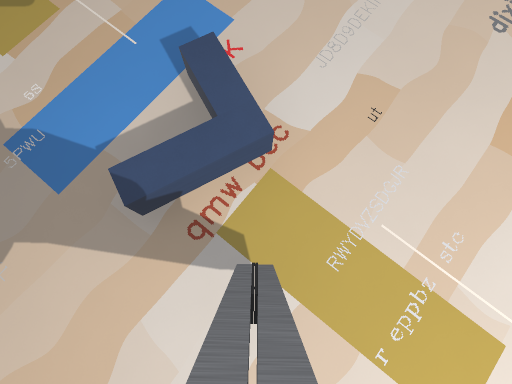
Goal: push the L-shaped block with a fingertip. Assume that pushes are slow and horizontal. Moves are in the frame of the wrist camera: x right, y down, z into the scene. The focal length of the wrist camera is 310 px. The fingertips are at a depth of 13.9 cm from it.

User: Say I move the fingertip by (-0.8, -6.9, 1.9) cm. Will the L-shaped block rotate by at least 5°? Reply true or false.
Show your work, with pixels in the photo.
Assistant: The push goes from (254, 275) to (238, 130).
In the photo, it goes mostly up.
The center of mass is at (205, 130).
The push's line passes right of the center of mass.
Pushing up, right of the center of mass, turns it counterclockwise.
Answer: true

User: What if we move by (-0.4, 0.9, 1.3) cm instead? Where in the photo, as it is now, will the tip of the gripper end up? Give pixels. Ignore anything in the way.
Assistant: (246, 286)

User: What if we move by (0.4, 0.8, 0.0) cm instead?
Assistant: (264, 294)

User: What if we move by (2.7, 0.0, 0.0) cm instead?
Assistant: (314, 275)
